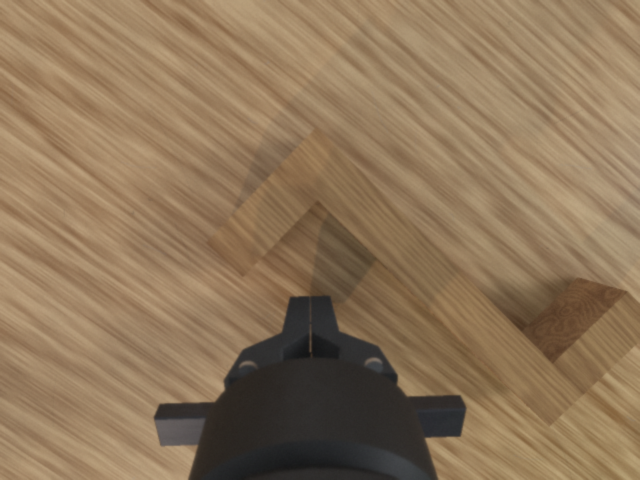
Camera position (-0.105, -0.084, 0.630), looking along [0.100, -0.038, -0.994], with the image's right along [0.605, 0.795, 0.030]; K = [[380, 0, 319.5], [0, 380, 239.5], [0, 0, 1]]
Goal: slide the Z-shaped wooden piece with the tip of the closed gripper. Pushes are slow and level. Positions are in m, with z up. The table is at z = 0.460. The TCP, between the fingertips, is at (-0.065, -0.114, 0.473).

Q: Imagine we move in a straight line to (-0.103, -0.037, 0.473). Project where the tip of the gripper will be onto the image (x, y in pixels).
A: (402, 135)

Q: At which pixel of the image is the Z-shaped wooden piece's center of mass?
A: (427, 277)

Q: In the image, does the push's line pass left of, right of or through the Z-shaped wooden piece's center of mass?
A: Left of it

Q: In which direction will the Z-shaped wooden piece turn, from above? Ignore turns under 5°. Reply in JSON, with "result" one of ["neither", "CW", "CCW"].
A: {"result": "CW"}
